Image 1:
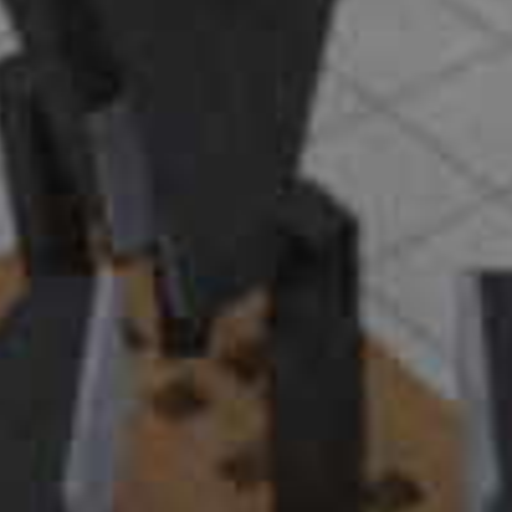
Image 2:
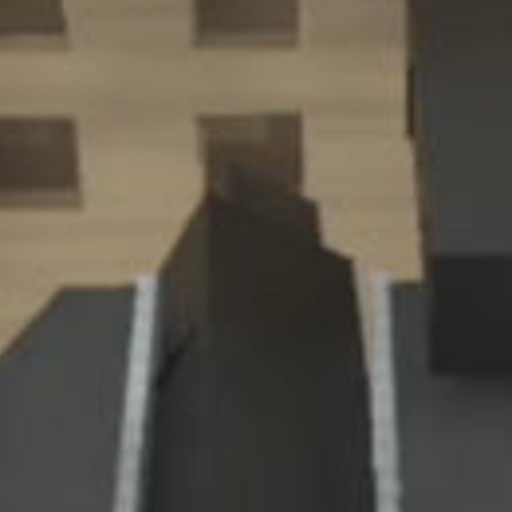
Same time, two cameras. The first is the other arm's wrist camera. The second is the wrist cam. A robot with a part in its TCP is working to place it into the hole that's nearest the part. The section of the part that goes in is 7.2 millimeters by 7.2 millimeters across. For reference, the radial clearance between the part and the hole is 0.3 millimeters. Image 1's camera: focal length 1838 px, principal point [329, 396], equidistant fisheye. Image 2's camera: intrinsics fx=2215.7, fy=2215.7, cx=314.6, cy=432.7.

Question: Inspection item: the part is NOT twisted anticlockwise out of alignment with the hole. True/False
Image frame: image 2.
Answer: True

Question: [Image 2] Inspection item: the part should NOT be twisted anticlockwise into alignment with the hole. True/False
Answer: False

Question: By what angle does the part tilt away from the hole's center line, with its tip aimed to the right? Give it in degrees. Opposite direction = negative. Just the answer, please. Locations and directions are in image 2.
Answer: -3

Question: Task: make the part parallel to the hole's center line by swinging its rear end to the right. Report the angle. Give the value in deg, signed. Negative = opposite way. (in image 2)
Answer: -3

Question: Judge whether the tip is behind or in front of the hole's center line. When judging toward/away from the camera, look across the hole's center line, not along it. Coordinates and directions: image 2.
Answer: In front

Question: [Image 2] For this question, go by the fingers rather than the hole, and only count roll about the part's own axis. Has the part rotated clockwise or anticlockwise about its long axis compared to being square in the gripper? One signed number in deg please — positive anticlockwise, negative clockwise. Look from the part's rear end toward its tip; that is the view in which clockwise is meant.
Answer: -30

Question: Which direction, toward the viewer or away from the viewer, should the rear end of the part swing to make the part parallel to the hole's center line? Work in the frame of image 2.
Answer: Away

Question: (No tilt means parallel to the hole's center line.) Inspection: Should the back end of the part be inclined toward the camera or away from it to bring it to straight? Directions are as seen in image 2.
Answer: The back end should be inclined 3° away from the camera.
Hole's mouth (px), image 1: [180, 400]
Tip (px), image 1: [183, 342]
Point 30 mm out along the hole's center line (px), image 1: [164, 255]
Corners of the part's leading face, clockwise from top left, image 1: [157, 326], [205, 323], [210, 358], [161, 362]
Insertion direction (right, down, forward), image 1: [0.02, 0.68, 0.73]
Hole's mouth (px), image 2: [252, 161]
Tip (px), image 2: [249, 219]
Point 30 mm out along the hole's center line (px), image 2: [241, 383]
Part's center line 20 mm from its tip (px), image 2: [256, 363]
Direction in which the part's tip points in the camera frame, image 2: [-0.05, -0.54, 0.84]
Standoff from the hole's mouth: 12 mm
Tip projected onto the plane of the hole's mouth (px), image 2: [253, 142]
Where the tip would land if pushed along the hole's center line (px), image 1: [189, 396]
